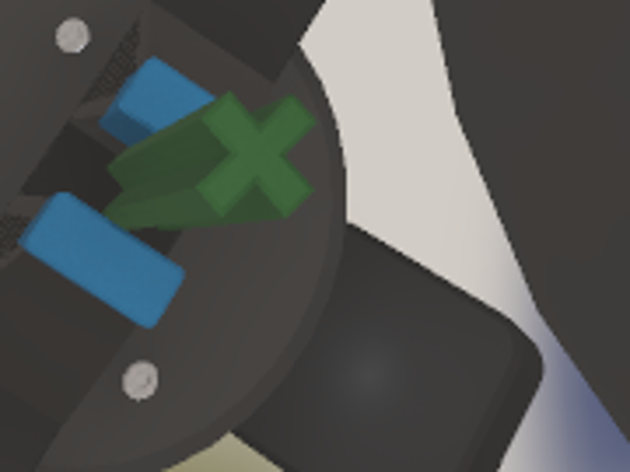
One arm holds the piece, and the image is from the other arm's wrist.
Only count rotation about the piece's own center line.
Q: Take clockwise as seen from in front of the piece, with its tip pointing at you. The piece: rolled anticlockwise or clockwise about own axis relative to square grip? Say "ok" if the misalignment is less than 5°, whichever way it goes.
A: clockwise

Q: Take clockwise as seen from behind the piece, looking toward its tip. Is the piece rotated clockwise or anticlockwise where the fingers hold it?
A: anticlockwise

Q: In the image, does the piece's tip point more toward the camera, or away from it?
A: toward
